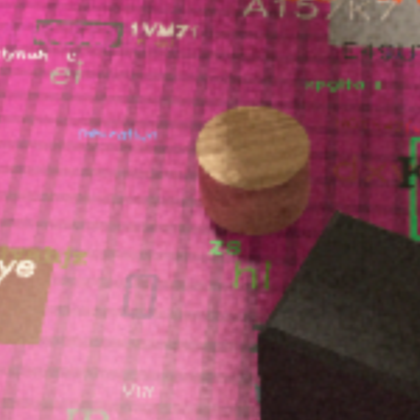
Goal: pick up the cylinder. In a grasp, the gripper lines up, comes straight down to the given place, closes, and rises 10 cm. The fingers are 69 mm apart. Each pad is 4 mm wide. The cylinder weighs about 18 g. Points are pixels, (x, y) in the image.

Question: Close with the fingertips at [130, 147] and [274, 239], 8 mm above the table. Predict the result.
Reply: A finger catches its edge, and pushes it aside.
